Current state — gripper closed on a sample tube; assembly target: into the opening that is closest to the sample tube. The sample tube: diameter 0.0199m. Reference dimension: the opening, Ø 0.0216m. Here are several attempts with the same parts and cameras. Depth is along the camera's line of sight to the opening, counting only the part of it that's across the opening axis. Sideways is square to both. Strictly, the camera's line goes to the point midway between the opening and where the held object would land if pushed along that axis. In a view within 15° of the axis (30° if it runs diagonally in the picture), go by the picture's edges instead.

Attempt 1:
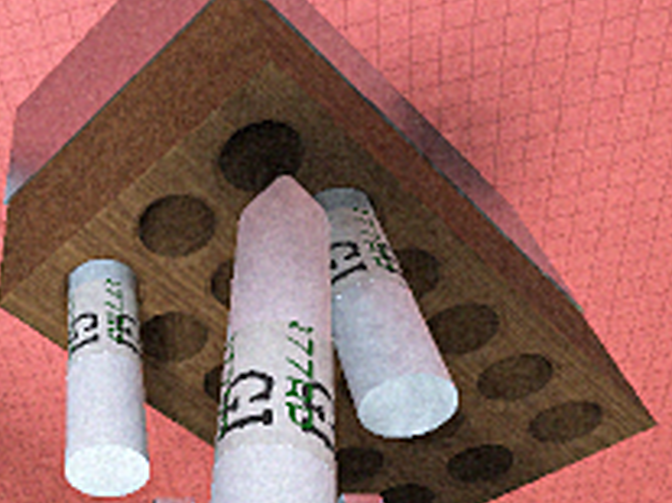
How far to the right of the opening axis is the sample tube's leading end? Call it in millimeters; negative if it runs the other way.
3.3

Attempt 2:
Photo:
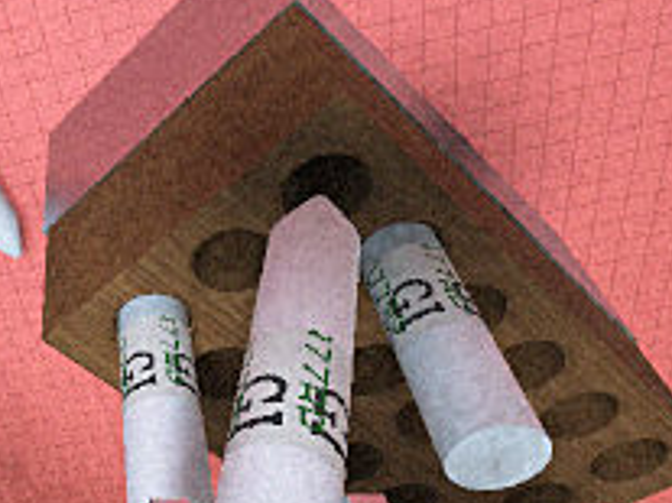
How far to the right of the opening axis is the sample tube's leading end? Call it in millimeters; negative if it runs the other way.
-2.6

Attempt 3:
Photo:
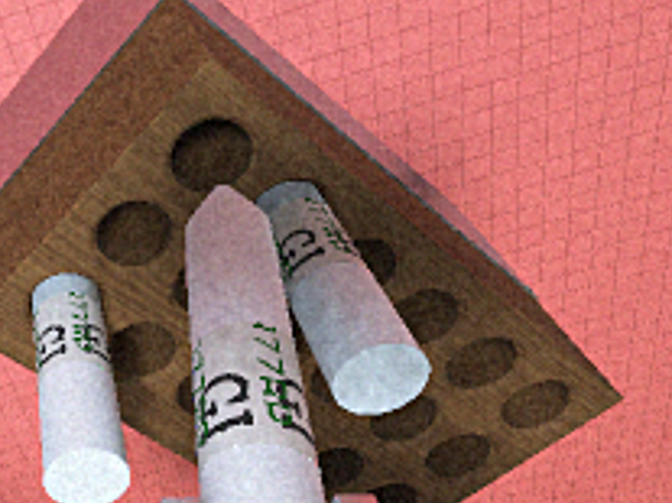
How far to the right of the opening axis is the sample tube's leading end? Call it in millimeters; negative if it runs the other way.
-1.3

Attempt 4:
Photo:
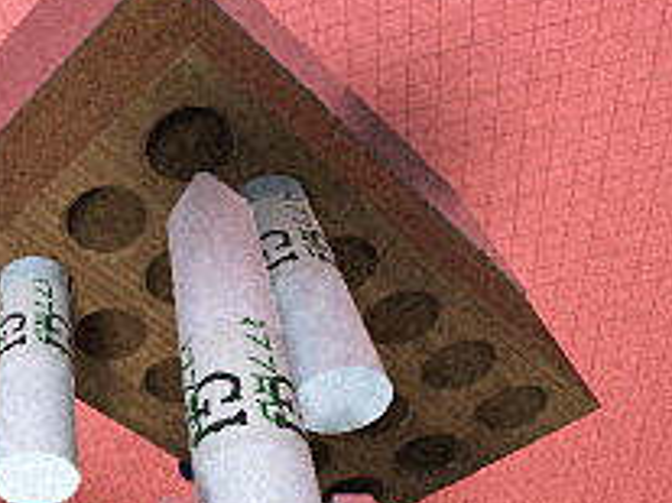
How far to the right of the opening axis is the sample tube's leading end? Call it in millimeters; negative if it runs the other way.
0.8
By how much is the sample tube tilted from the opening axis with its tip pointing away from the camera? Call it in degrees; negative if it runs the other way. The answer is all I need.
0

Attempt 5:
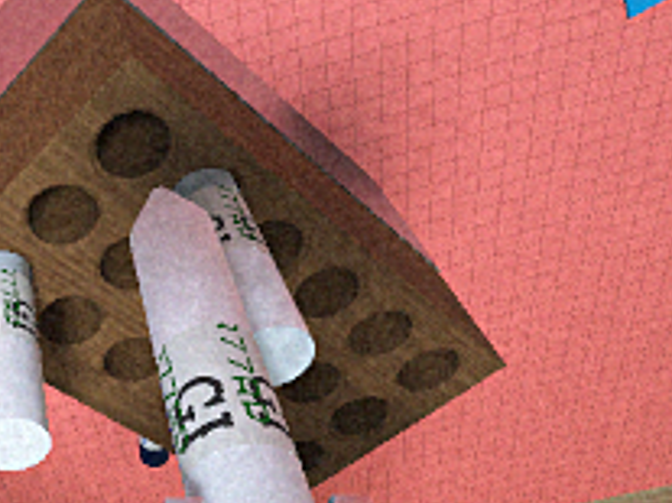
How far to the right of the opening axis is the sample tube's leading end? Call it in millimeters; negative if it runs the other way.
2.4
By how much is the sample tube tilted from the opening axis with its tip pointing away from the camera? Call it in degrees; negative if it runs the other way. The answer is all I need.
1
